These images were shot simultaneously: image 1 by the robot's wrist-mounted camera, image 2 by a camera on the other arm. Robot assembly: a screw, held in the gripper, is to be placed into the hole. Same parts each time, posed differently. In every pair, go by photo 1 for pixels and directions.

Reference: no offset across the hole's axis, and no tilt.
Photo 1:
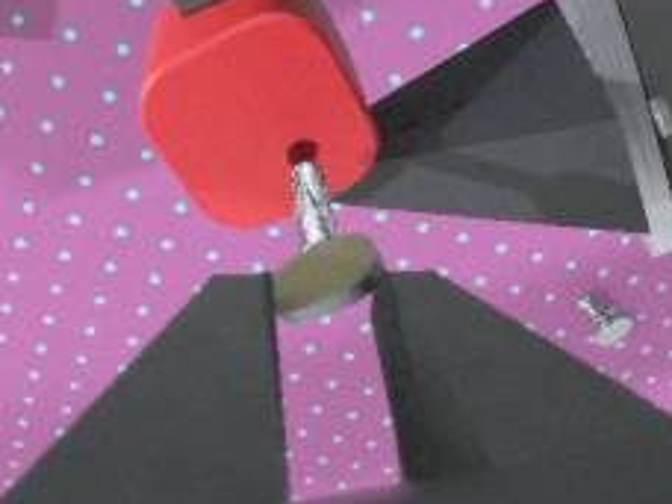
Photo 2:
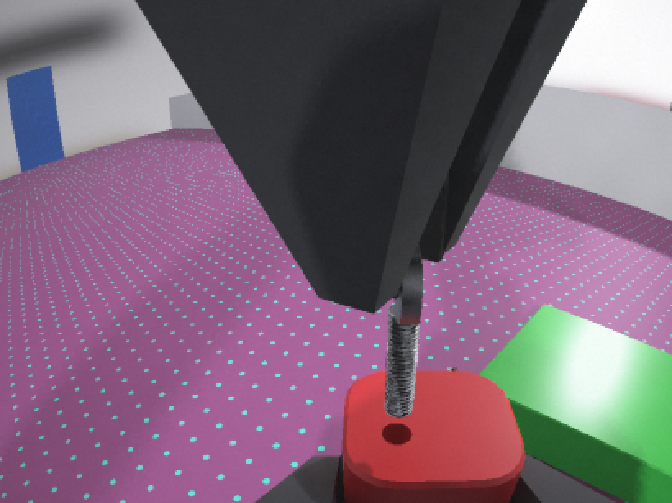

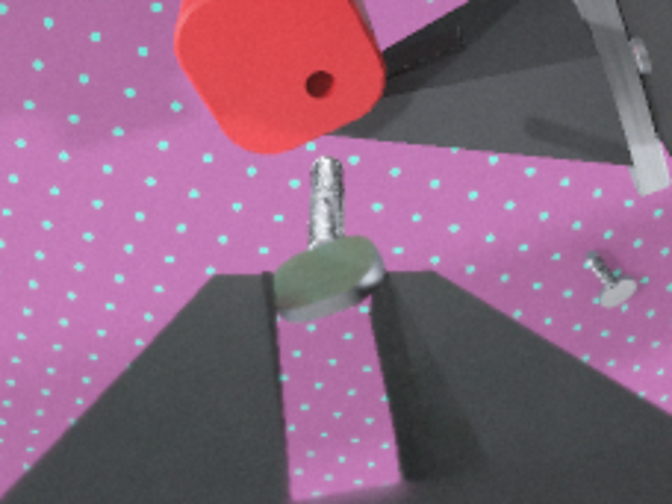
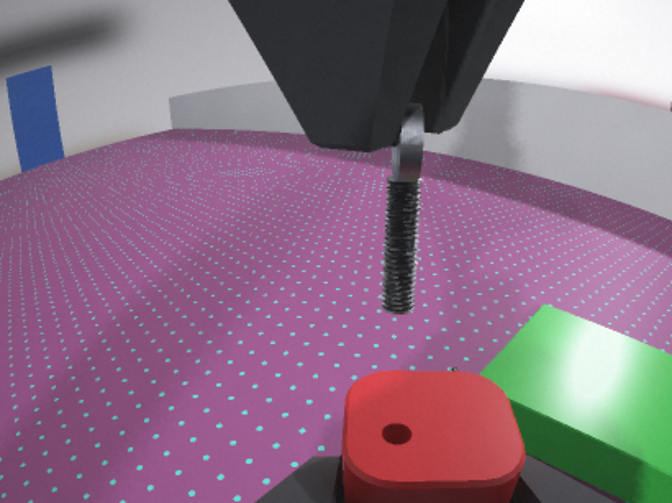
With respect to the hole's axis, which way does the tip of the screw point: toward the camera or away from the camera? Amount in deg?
Toward, 1°

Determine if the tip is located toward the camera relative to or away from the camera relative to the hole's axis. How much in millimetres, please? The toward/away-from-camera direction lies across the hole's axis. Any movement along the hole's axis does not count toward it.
Away, 1.0 mm

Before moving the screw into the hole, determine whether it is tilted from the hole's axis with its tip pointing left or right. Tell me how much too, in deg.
Right, 5°

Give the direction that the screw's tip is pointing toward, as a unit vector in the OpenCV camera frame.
[0.10, -0.51, 0.86]

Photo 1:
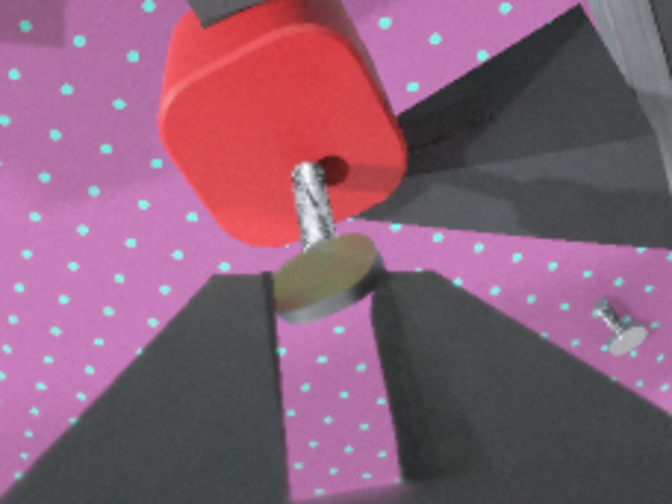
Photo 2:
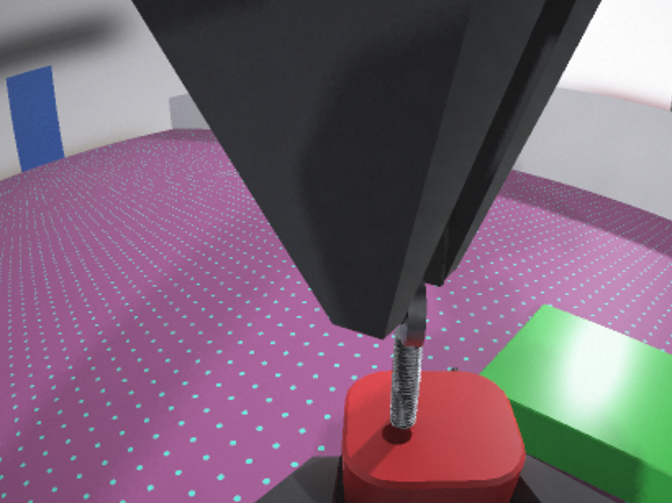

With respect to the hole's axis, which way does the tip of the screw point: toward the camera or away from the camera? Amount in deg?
0°

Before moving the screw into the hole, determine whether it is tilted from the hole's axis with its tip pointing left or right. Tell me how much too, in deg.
0°

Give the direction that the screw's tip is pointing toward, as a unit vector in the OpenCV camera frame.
[-0.01, -0.47, 0.88]

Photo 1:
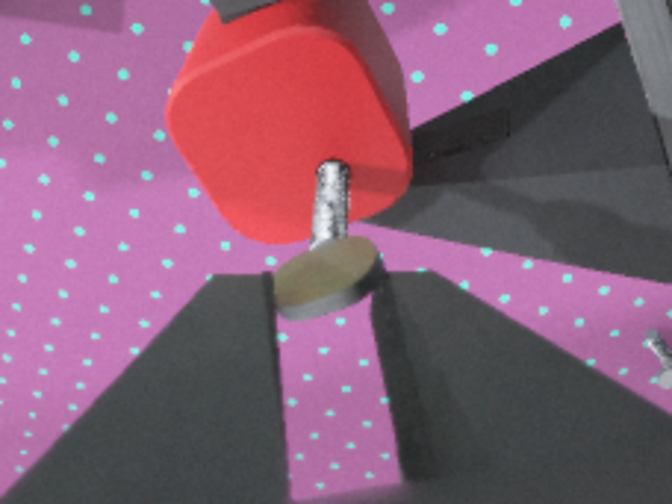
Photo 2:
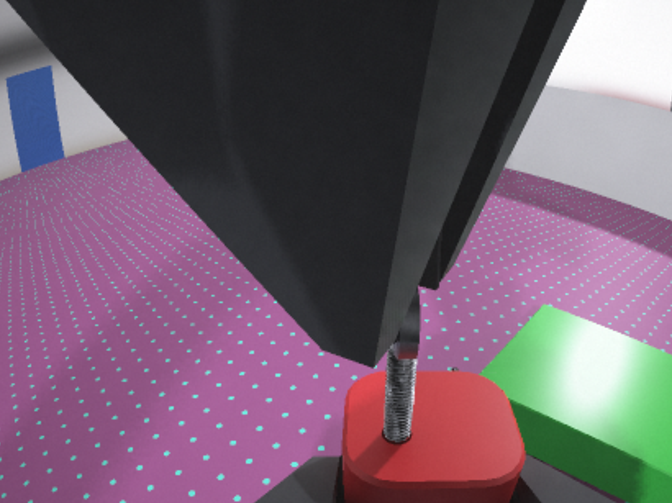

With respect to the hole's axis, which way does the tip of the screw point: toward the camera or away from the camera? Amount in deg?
0°

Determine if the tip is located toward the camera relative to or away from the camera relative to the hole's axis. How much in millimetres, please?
0.0 mm

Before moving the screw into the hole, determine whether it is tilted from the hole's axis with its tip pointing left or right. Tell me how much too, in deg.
0°

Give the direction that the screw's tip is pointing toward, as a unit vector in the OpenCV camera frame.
[0.14, -0.47, 0.87]
